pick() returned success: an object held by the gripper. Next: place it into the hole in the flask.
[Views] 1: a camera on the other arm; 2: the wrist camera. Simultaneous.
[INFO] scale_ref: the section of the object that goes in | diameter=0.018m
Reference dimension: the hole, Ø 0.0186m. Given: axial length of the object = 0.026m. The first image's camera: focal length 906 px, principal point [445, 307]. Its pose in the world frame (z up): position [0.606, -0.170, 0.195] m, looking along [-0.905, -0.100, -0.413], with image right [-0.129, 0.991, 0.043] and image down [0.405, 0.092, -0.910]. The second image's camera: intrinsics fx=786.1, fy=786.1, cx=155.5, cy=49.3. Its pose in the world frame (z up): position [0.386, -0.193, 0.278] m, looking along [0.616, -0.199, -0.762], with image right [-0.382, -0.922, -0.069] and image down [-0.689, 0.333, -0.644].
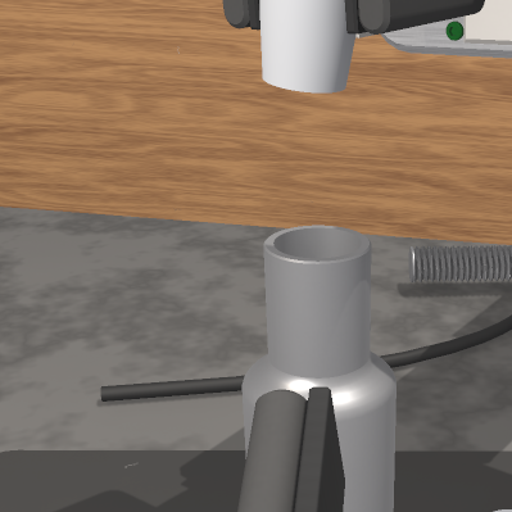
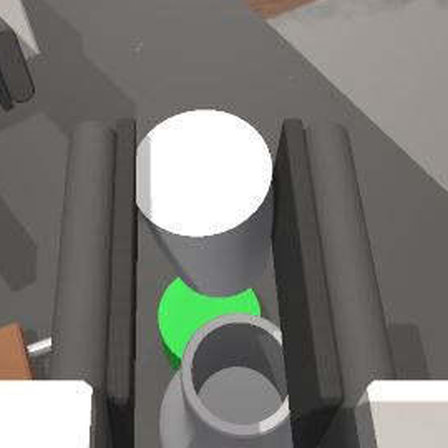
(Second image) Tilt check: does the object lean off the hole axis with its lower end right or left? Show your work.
Lower end at [219, 249]
20 mm back along its center line: [204, 189]
If it were straight, that would be at [219, 185]
The difference has a component of 14.0 px left
At about 7.2 px/mm, that's 14.0 / 7.2 = 1.9 mm
Its top leans asin(1.9 / 20) = 5° that way, so its lower end points right
Answer: Right
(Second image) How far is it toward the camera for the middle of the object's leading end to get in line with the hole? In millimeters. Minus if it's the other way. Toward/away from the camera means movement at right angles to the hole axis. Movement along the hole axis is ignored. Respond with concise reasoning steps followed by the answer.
The second image: lower end at [219, 249], hole at [240, 371]
The first image: lower end at [304, 82], hole at [317, 242]
Let g be the gap along the axis, d the offset away from the second image's camera, and s the offset to the right in the second image
s ≈ -3.8 mm
In the second image it looks 17.6 mm out along the axis: 0.31 g + 0.95 d + 0.04 s = 17.6
In the first image it looks 30.2 mm out along the axis: 0.94 g - 0.26 d + 0.23 s = 30.2
Solving: g = 35.1 mm, d = 7.2 mm
Answer: 7.2
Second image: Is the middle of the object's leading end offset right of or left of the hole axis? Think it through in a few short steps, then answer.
Lower end at [219, 249], hole at [240, 371]
Gap along the axis ≈ 35.1 mm
Pushed straight in, it lands at [221, 331]
Its miss has a component of 20.2 px left
Scale that way ≈ 5.31 px/mm
Offset = 20.2 / 5.31 = 3.8 mm
Answer: Left
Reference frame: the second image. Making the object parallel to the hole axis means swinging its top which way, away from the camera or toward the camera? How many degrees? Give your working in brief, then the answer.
If it were straight, the object would be seen about 26° from end-on
It's seen about 25° from end-on
Its top leans 26 - 25 = 1° toward the camera, so its lower end points away from the camera
Answer: Away, 1°
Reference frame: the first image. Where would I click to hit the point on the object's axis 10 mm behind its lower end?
[308, 27]
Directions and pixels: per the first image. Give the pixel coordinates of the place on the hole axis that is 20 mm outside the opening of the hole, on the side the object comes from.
[316, 150]
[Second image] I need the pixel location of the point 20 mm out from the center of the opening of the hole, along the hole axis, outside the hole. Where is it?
[242, 331]
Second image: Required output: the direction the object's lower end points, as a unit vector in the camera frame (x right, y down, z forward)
[0.17, 0.61, 0.77]
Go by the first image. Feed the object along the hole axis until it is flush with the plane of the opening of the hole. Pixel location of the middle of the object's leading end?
[308, 256]
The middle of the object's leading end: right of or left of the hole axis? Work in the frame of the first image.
Left
